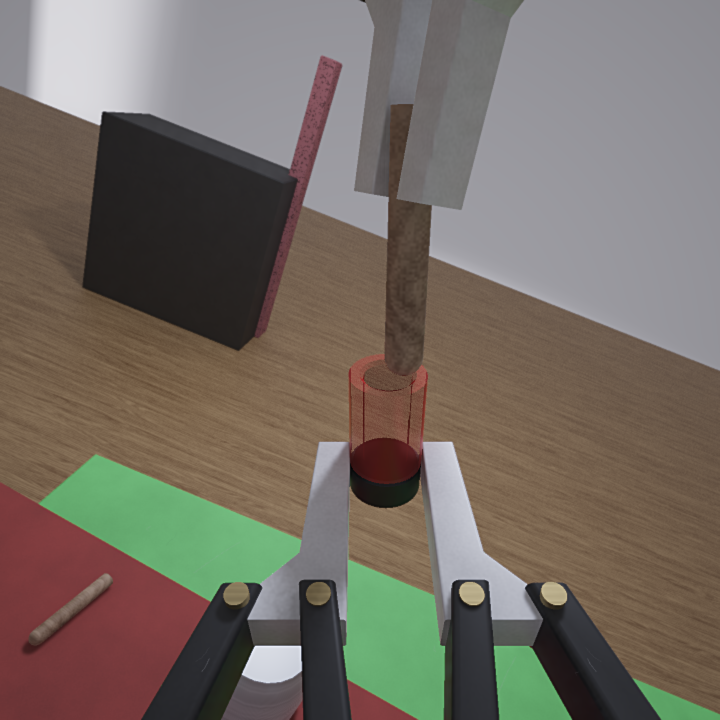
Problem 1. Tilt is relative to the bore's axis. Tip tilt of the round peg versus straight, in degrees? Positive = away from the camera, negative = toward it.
-8°
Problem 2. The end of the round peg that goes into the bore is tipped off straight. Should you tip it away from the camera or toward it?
away
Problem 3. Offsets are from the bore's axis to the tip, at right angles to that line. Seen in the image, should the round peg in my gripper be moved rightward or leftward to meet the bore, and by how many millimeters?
Leftward, 3.4 mm
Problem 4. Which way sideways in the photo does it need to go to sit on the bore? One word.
left
